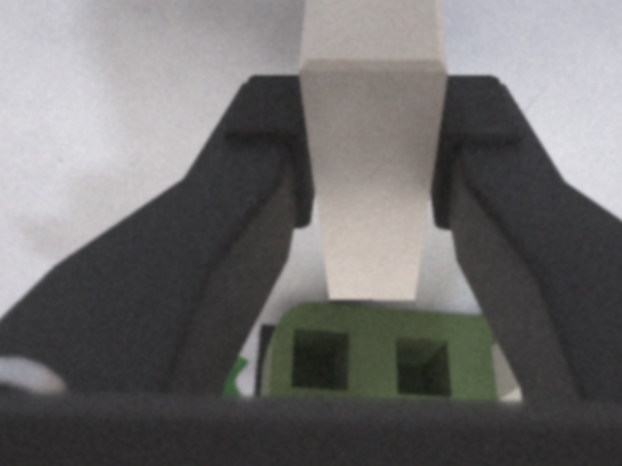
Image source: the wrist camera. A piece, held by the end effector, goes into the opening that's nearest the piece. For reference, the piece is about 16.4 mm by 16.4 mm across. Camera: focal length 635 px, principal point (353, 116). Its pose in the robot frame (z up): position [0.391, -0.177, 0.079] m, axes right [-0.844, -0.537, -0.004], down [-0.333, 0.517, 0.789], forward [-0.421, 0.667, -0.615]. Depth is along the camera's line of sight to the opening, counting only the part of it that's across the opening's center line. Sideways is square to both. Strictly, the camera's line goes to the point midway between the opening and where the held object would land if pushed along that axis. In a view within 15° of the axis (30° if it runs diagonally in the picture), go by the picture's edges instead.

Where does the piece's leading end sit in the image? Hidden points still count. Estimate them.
(372, 261)
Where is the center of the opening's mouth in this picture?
(320, 359)
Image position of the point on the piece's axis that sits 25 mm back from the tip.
(372, 199)
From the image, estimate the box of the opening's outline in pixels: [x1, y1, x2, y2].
[290, 328, 349, 391]
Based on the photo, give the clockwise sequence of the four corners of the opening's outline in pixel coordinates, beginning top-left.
(294, 328), (349, 332), (348, 391), (290, 387)
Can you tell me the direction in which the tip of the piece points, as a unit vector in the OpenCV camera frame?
[0.02, 0.61, 0.80]
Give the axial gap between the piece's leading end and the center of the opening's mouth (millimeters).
76.6
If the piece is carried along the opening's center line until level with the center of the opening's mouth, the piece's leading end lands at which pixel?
(309, 371)
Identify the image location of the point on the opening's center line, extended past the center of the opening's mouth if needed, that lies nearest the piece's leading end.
(387, 246)
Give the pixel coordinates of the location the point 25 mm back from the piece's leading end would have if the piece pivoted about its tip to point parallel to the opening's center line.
(407, 200)
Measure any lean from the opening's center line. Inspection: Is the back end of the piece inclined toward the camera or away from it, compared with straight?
The back end is inclined 7.3° toward the camera.
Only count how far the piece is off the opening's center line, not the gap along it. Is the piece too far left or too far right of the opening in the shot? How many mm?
Left, 1.1 mm
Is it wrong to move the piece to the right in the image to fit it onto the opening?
No
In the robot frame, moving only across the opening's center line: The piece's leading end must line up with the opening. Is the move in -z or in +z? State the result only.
-z
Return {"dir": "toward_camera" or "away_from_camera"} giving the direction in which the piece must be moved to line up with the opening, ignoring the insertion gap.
{"dir": "away_from_camera"}
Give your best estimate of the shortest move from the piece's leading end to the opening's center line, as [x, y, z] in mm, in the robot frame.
[-3.1, -1.1, -3.8]
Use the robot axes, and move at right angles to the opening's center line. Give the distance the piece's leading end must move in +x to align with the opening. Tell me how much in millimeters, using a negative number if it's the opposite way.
-3.1
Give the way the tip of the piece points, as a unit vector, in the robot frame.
[-0.55, 0.83, -0.01]
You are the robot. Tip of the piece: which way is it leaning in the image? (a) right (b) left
a
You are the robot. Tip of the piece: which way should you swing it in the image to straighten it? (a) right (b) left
b
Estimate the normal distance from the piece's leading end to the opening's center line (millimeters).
5.0
